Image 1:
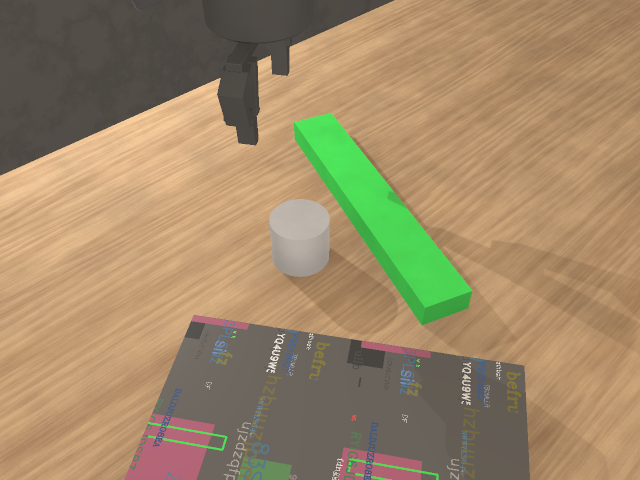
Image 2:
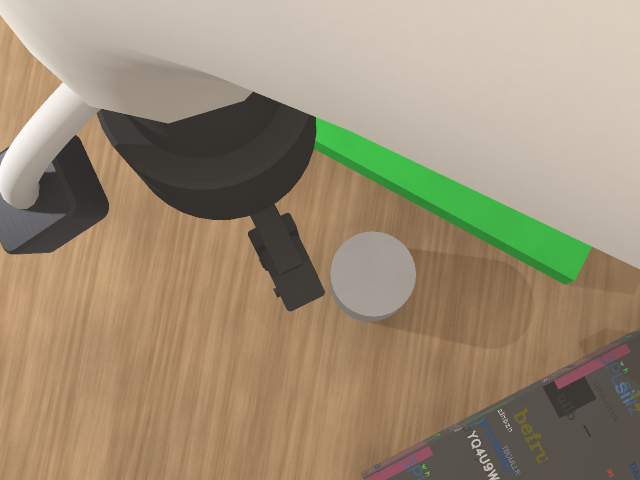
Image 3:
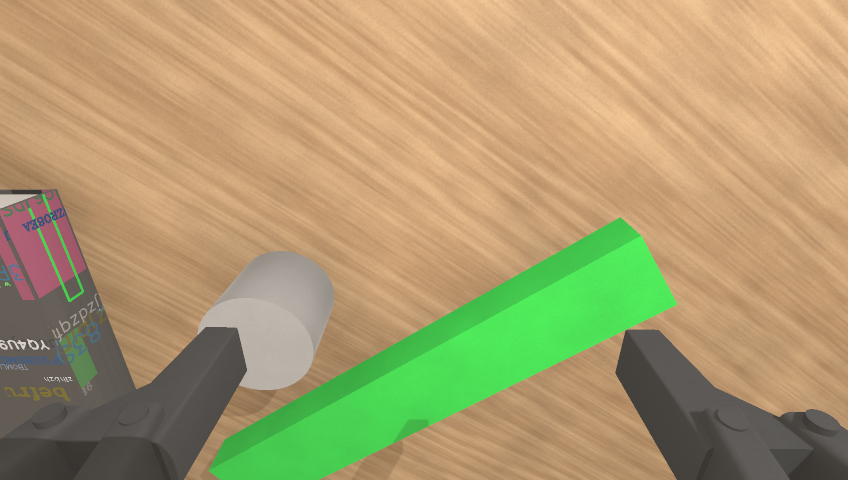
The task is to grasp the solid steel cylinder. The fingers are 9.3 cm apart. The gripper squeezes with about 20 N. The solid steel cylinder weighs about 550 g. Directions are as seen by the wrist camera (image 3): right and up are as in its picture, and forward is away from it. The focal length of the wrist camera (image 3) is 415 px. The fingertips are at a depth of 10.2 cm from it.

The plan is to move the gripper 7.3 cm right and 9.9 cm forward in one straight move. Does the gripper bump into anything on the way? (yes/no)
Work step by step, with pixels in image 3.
Path of the gripper's tip: (430, 351) to (576, 296)
Height above the table: 9.4 cm to 0.2 cm
After 9.9 cm, a finger hits the bar at (677, 304).
Answer: yes

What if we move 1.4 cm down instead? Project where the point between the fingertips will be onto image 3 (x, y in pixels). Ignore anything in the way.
(430, 406)

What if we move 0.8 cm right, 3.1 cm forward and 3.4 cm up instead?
(454, 218)
